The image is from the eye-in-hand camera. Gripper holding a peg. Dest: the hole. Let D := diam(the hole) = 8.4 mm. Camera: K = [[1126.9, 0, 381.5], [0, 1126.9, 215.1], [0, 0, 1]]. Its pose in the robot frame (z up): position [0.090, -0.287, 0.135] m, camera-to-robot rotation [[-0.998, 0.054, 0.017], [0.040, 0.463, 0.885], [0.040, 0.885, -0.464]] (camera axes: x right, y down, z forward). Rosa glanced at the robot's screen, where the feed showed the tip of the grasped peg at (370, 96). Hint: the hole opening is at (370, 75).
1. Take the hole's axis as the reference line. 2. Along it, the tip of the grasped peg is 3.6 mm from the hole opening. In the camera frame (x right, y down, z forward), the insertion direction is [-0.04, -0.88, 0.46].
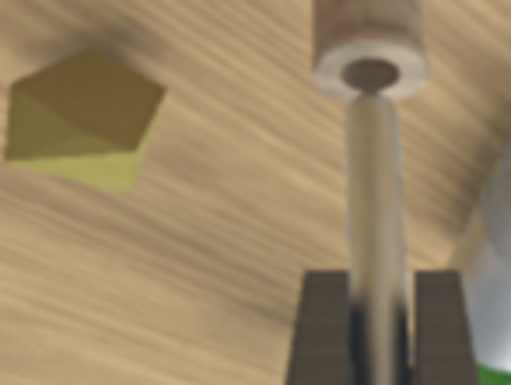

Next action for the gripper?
It's lined up and straight, so slide it straight in.
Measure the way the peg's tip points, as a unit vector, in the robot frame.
[0.00, 0.00, -1.00]
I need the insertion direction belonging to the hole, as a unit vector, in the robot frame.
[0.00, 0.00, -1.00]
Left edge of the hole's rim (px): (339, 76)
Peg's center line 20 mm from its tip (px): (375, 228)
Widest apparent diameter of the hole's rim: 61 px
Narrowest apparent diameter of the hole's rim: 35 px
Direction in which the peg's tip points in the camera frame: [-0.04, -0.88, 0.46]
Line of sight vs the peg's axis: 56°
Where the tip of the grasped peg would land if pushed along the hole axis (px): (369, 74)
